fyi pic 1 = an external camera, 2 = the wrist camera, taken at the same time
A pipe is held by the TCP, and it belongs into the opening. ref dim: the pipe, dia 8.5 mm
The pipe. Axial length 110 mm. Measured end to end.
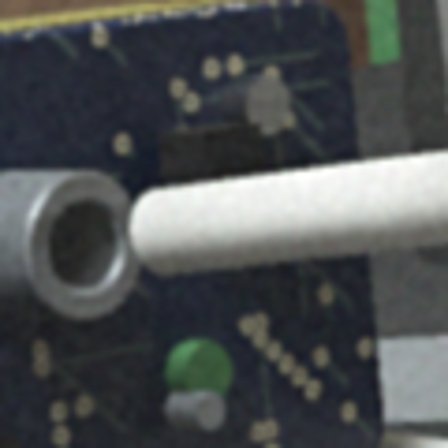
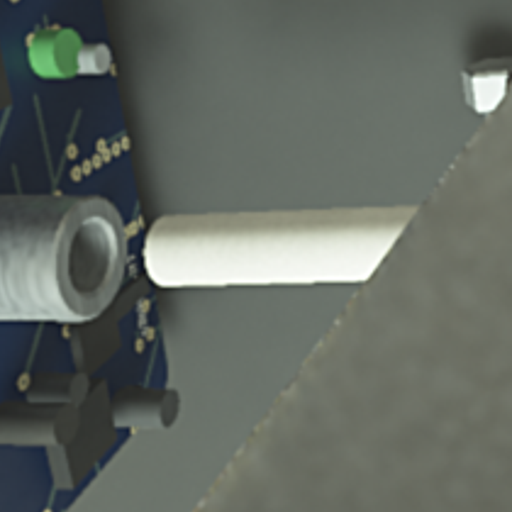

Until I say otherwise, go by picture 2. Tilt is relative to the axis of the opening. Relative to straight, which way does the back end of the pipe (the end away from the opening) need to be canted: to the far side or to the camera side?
Far side

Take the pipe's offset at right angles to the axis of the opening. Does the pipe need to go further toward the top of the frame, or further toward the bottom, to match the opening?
Further toward the bottom

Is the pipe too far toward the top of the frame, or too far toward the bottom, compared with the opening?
Too far toward the top

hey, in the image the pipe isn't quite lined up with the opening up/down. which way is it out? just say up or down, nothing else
up

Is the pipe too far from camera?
No

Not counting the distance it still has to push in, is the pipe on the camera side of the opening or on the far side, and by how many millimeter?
On the camera side, 1.8 mm.

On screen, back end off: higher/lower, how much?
Higher, 2°

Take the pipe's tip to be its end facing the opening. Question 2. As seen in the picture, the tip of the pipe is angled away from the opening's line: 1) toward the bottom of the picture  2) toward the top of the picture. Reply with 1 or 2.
1
